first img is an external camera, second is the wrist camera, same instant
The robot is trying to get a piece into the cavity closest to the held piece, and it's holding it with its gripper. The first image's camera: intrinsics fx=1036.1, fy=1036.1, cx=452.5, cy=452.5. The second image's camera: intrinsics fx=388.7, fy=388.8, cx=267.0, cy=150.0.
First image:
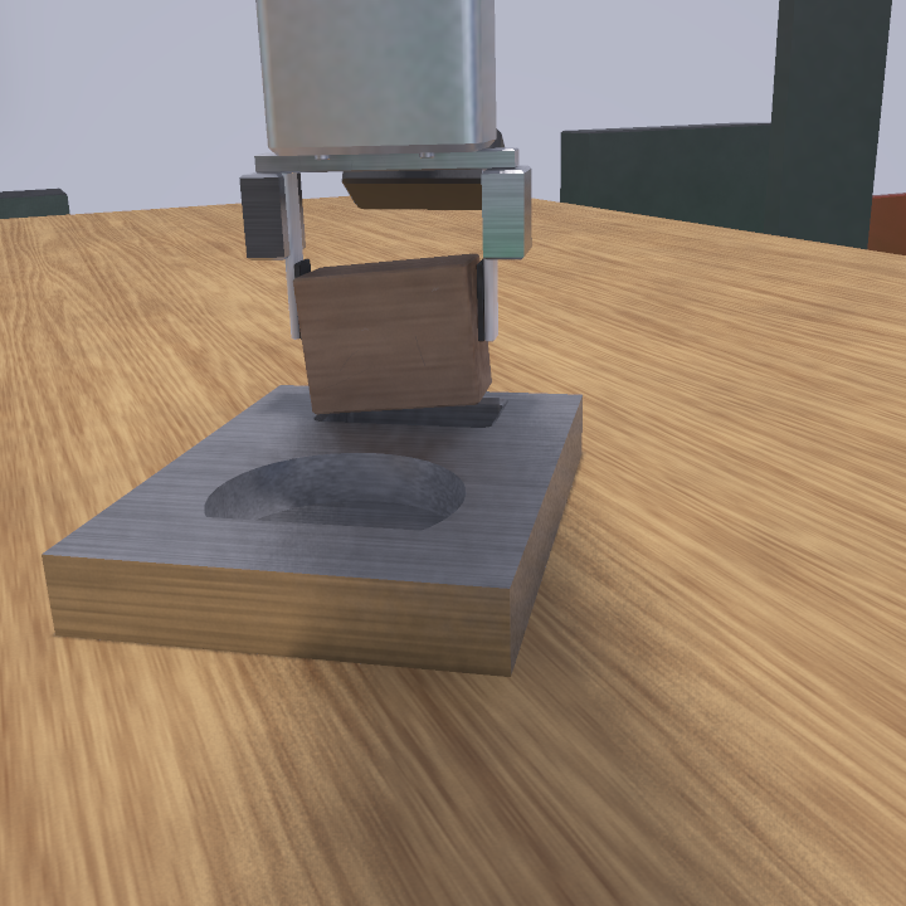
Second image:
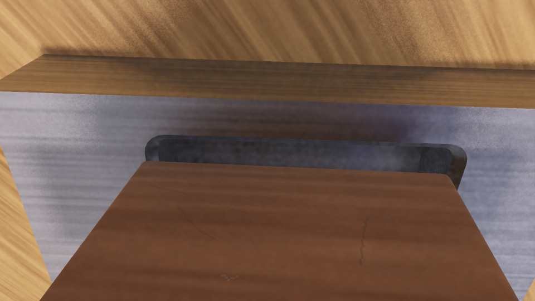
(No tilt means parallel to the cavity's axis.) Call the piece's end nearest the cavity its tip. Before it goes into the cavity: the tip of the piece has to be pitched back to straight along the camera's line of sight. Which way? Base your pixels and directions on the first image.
Away from the lens
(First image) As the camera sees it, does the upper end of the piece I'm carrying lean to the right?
No
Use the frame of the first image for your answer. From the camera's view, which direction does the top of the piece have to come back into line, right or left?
Right
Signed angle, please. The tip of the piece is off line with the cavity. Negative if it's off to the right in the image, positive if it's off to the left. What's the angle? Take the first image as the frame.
-4°
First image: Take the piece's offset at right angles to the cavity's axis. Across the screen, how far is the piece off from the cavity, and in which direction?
3 mm to the left
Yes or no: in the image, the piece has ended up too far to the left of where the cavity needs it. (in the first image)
Yes
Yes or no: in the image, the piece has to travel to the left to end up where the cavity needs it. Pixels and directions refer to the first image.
No
